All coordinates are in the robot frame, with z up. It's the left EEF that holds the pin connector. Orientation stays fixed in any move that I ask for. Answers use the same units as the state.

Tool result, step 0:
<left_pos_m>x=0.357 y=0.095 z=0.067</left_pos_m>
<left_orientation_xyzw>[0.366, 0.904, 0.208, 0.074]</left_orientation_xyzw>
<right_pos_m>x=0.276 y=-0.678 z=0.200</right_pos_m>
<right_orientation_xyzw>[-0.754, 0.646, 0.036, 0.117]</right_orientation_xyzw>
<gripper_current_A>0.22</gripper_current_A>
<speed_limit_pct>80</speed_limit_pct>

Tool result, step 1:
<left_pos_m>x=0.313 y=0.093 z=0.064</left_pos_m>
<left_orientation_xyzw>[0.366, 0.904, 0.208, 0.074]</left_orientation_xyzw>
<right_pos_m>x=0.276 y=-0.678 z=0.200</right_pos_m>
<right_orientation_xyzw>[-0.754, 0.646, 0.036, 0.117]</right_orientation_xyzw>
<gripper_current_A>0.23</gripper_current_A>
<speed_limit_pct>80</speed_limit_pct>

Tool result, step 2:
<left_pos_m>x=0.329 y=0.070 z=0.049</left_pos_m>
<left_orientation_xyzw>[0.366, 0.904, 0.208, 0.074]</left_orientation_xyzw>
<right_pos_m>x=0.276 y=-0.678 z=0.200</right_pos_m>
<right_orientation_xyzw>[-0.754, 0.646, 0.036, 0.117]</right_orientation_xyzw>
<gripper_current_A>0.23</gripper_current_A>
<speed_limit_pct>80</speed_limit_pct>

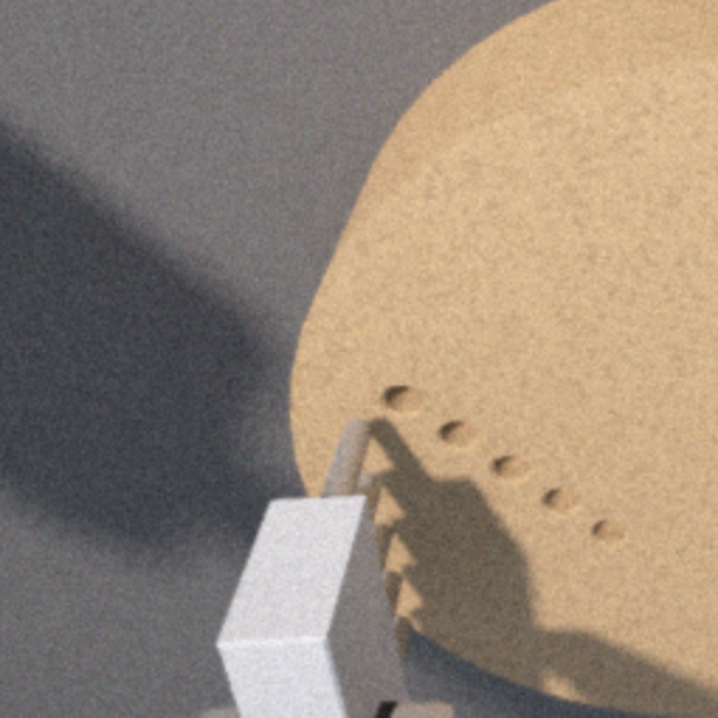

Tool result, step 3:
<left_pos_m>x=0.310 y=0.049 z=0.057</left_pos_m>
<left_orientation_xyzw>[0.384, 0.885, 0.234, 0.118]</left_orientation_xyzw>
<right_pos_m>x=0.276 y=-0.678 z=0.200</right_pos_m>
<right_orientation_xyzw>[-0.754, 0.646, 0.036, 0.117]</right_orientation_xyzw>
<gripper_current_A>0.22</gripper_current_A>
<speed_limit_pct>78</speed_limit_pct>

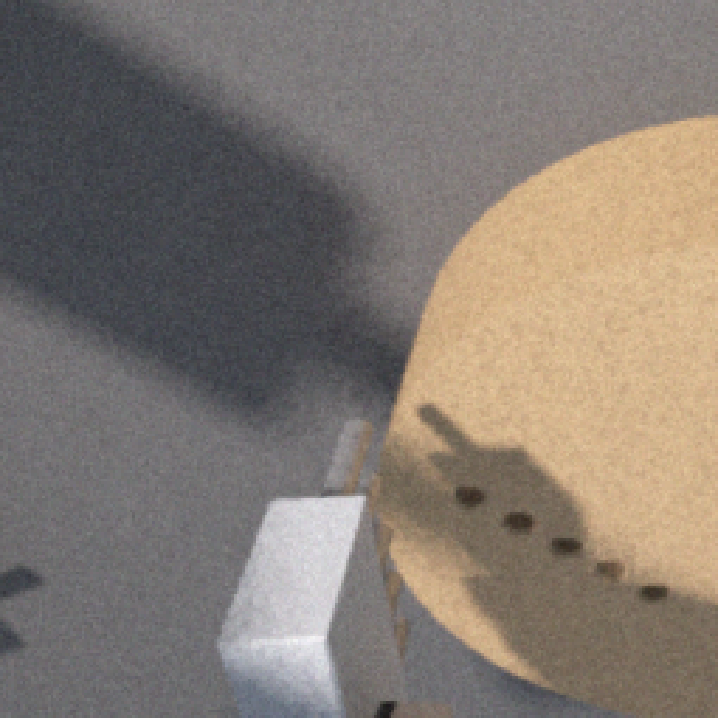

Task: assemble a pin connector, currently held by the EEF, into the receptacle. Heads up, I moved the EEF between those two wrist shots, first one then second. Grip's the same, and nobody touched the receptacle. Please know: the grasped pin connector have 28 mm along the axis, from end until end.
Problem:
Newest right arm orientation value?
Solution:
[-0.754, 0.646, 0.036, 0.117]
